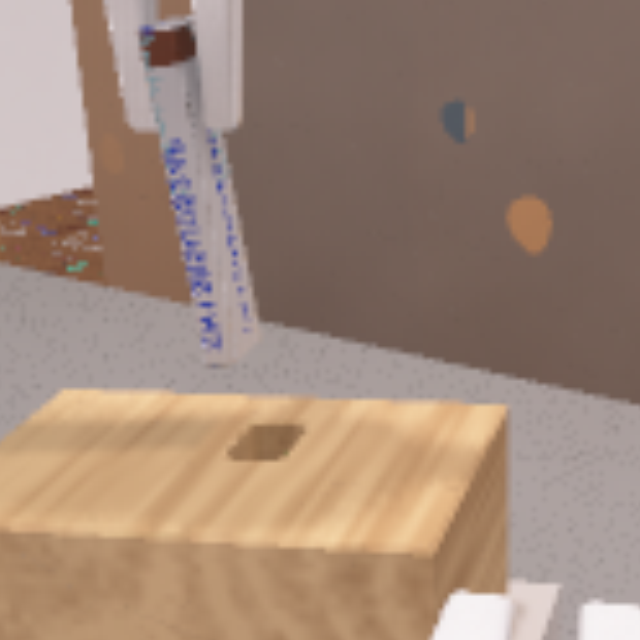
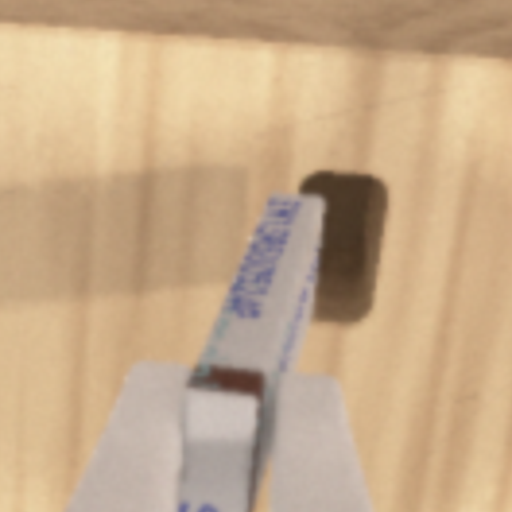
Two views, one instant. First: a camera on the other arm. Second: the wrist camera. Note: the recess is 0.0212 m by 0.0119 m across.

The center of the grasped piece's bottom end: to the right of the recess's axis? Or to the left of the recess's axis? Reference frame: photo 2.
Left
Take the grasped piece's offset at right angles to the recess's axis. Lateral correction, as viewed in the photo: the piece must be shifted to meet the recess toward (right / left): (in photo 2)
Right
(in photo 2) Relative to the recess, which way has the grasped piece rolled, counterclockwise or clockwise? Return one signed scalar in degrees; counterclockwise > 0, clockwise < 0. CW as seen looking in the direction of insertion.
1
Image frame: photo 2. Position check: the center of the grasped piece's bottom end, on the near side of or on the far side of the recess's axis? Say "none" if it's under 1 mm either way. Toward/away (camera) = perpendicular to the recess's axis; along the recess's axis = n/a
Near side
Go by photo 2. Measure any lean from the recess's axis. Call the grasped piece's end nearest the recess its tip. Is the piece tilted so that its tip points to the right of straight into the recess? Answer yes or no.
yes
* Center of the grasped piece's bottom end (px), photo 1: x=234, y=353
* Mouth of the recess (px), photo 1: x=266, y=440
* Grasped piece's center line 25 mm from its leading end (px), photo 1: x=208, y=224
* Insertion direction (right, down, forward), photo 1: [0.04, 0.87, 0.49]
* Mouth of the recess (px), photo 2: x=336, y=250
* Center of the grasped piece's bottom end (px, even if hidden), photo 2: x=291, y=255
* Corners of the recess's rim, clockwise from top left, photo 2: x=300, y=170, x=392, y=177, x=370, y=327, x=283, y=319
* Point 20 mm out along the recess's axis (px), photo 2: x=339, y=306
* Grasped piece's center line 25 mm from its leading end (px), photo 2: x=264, y=329
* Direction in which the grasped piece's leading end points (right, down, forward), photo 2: [0.24, -0.45, 0.86]
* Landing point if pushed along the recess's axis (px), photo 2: x=291, y=214
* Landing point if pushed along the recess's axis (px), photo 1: x=241, y=430
